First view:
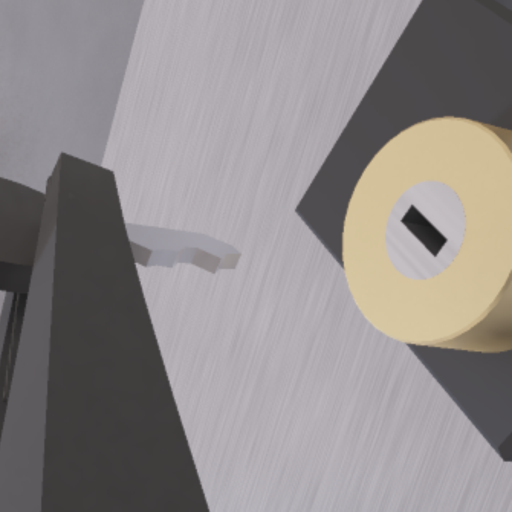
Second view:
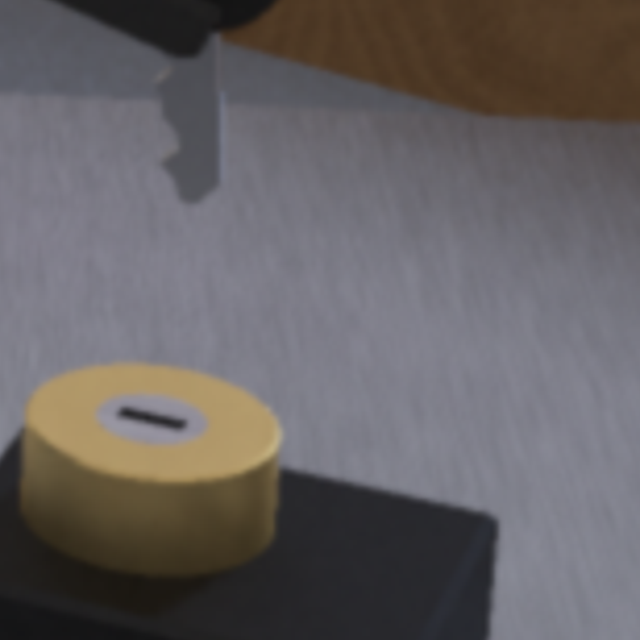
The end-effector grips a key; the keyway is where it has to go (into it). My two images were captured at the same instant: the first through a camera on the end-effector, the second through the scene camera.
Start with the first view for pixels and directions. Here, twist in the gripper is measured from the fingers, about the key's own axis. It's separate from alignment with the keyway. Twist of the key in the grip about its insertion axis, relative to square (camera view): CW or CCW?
CCW
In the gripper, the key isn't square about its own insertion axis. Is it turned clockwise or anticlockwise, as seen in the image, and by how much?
anticlockwise, 10°
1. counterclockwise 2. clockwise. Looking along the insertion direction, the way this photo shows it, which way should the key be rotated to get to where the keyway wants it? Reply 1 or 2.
2
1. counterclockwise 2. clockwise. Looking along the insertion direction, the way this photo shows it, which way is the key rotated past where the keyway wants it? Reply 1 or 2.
1
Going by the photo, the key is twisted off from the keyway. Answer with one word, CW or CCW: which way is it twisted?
CCW
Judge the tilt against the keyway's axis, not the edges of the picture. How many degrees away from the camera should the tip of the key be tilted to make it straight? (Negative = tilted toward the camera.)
-4°
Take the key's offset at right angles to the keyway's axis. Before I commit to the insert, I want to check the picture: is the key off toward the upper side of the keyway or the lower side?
It's off toward the lower side in the picture.
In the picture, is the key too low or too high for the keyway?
It's too low in the picture.
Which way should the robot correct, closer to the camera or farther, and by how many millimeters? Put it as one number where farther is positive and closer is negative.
-5 mm
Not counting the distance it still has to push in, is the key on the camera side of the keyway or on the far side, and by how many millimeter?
On the far side, 5 mm.
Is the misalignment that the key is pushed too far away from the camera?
Yes
